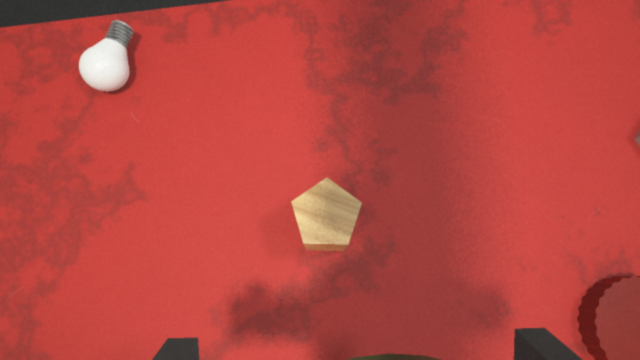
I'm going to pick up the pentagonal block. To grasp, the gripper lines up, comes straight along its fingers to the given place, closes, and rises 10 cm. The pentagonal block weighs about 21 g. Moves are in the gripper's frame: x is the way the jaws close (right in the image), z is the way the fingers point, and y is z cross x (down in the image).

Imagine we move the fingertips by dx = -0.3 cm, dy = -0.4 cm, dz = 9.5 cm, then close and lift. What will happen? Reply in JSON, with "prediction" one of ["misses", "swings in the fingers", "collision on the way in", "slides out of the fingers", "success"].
{"prediction": "success"}
